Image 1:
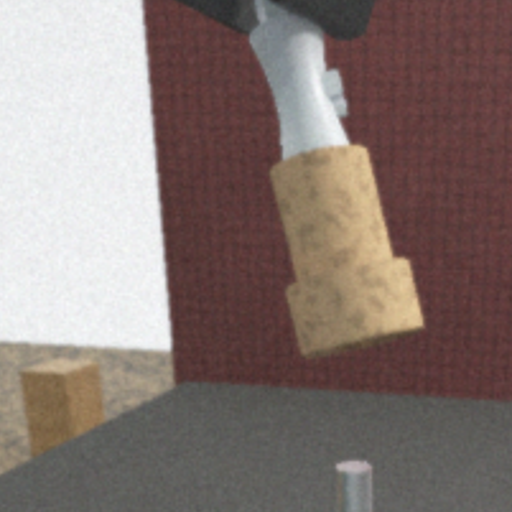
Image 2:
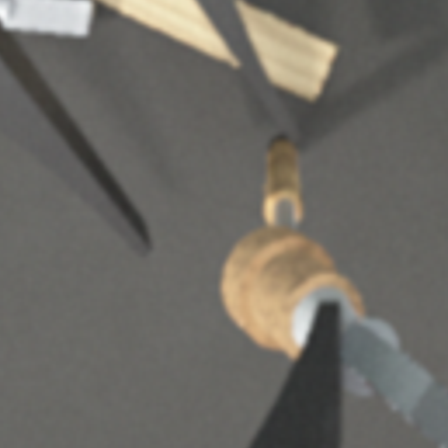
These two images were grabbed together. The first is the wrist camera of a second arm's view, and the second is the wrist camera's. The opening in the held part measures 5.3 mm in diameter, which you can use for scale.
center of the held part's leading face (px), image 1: (363, 344)
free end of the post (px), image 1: (353, 466)
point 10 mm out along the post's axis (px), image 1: (353, 398)
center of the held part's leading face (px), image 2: (270, 277)
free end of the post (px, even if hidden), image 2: (285, 256)
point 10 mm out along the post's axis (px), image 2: (285, 270)
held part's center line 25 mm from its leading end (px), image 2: (327, 323)
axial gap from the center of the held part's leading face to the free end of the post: 17.9 mm
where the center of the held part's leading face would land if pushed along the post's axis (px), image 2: (270, 251)
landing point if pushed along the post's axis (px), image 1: (363, 472)
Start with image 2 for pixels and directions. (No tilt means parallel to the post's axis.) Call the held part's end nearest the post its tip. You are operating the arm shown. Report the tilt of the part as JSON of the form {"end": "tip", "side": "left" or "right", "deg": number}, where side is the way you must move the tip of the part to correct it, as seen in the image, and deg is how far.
{"end": "tip", "side": "right", "deg": 19}
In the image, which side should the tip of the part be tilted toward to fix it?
Right
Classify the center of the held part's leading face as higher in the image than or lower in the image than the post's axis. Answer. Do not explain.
higher
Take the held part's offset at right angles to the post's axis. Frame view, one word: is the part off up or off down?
up
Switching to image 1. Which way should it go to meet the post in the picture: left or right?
Left
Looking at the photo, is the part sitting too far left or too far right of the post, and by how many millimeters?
Too far right, 1.4 mm
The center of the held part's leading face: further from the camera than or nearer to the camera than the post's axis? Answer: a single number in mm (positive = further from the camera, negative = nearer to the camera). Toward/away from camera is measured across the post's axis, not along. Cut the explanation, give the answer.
-2.4
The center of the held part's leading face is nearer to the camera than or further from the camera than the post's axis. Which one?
nearer
